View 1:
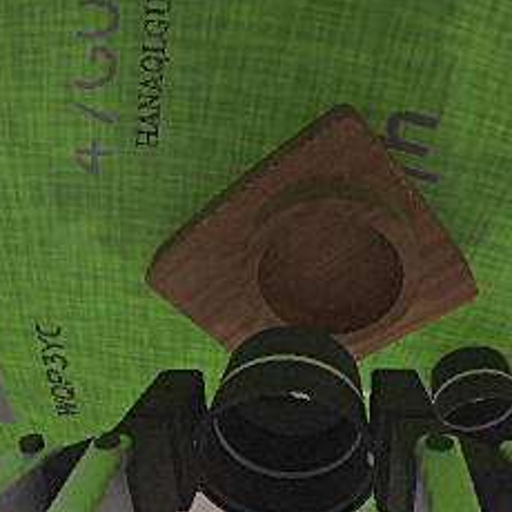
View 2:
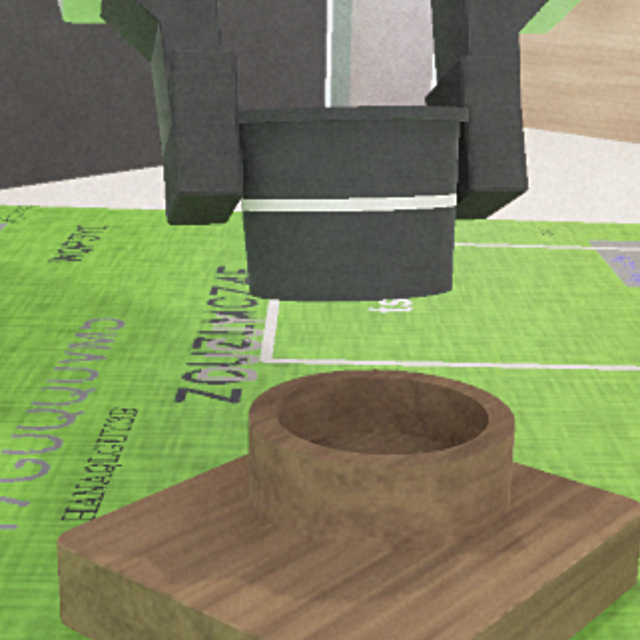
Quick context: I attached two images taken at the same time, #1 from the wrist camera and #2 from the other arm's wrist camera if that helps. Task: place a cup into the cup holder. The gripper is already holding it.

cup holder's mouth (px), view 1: [330, 280]
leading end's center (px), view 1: [292, 384]
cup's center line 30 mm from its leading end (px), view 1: [283, 468]
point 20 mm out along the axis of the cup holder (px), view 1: [331, 325]
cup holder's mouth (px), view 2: [382, 413]
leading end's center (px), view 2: [351, 290]
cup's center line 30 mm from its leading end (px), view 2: [346, 113]
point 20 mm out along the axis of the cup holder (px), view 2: [386, 312]
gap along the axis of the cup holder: 28 mm
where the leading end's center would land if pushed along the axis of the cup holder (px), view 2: [347, 442]
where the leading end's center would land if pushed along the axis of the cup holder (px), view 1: [296, 316]
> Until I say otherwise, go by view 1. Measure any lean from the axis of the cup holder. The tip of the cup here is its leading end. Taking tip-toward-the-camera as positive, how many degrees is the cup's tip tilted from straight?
-10 degrees
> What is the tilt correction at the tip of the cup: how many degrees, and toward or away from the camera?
10° toward the camera
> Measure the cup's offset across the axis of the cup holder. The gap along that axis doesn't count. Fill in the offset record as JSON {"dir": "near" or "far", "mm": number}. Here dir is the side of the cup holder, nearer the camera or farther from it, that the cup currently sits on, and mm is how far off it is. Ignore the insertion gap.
{"dir": "far", "mm": 13}
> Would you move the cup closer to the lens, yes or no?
Yes
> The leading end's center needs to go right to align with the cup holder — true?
yes
